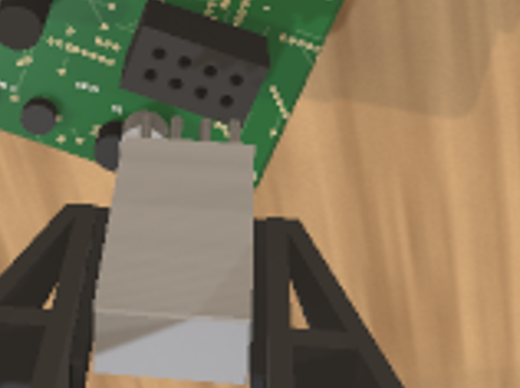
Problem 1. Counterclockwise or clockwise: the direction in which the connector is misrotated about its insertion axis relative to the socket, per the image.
counterclockwise
